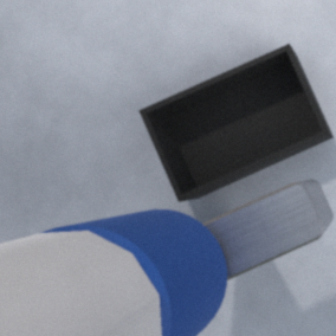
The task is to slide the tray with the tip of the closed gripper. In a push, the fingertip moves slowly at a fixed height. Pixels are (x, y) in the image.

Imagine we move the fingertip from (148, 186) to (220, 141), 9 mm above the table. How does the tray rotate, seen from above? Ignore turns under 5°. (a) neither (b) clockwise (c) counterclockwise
a
